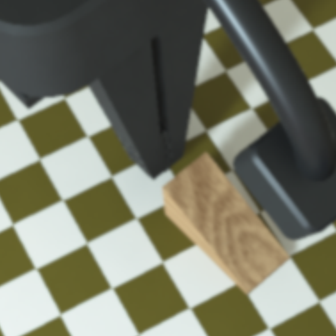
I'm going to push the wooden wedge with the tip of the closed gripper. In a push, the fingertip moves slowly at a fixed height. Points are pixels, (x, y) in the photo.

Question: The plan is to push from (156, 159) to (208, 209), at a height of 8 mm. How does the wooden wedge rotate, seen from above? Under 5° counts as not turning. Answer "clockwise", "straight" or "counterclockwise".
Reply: straight
